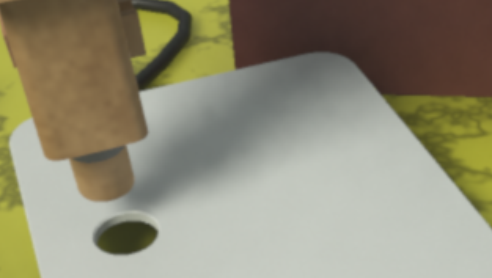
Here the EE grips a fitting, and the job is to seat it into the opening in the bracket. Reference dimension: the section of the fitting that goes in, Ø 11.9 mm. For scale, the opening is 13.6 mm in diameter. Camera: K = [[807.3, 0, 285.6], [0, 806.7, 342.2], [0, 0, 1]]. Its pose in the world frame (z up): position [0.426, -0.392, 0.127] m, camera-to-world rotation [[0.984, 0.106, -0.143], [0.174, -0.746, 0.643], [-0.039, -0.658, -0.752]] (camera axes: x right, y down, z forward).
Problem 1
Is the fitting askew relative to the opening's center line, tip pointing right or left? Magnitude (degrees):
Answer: right, 1 degree

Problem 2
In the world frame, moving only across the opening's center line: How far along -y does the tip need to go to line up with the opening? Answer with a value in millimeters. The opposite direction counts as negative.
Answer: 5

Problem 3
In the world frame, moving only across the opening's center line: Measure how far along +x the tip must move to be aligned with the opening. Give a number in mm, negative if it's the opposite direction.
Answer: 4

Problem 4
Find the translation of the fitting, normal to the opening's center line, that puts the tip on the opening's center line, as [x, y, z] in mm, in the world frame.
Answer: [4.1, -4.7, 0.0]

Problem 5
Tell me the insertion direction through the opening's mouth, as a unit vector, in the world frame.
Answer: [0.00, 0.00, -1.00]

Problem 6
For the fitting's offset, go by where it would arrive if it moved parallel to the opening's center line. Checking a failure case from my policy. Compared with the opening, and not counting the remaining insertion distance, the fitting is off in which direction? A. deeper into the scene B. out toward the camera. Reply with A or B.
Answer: A

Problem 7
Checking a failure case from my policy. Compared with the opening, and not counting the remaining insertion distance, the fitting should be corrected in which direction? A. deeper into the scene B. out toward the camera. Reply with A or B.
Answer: B

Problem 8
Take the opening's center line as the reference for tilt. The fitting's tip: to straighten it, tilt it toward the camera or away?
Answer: Away, by 2°.

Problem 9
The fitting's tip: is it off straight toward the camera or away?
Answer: Toward, by 2°.

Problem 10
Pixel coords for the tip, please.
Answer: [107, 185]

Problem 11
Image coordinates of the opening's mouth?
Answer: [126, 232]

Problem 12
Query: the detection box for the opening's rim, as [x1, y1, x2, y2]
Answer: [94, 211, 158, 254]

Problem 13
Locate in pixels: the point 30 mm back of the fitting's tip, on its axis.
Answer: [69, 50]

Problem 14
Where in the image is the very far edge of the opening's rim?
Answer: [121, 212]

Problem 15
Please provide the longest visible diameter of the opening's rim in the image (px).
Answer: 65 px

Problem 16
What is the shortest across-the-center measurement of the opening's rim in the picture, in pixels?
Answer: 41 px

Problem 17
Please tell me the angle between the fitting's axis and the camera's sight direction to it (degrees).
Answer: 56 degrees

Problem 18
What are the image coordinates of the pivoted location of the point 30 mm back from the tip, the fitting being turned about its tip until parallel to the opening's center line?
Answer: [73, 52]

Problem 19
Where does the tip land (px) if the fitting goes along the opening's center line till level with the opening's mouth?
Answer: [114, 216]
